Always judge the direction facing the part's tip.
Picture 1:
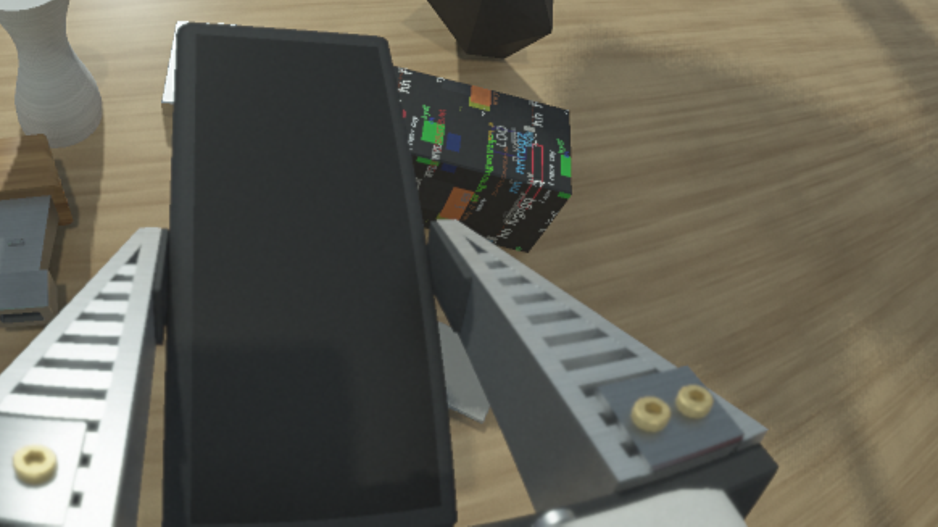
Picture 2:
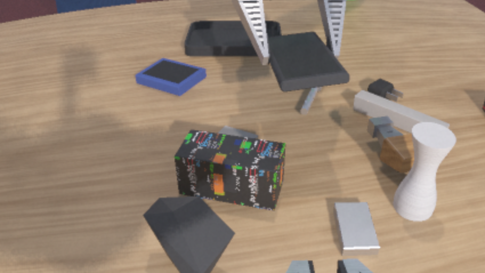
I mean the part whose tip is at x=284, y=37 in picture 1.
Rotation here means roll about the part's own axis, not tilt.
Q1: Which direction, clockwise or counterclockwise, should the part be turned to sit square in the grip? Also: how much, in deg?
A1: Clockwise, 6.7 degrees
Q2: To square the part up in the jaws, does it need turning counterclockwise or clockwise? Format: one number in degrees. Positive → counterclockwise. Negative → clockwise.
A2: -6.7
